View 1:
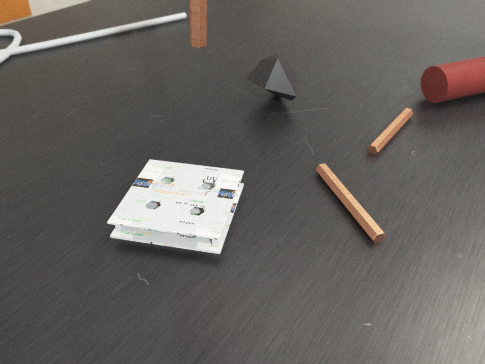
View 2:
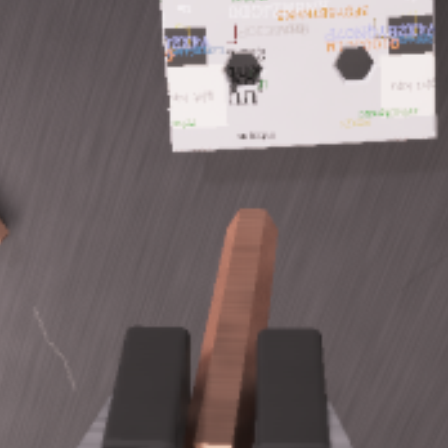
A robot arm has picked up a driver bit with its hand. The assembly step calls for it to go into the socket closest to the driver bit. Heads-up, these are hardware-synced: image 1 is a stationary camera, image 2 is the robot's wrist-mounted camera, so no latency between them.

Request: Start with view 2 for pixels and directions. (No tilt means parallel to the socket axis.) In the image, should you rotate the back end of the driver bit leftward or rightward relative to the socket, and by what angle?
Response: Rightward, 3°
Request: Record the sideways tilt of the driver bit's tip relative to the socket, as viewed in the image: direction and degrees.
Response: Right, 3°
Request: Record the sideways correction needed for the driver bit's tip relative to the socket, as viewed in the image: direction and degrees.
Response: Left, 3°
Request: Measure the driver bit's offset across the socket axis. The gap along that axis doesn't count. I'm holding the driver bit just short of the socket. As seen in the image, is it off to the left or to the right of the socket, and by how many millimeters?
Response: To the right, 3.2 mm
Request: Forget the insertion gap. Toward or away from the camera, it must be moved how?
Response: Toward the camera
